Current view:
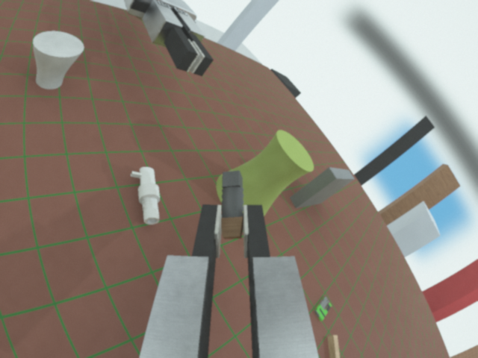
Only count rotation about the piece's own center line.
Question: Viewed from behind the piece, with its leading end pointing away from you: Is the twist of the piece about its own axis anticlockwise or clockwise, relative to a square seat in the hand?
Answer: anticlockwise
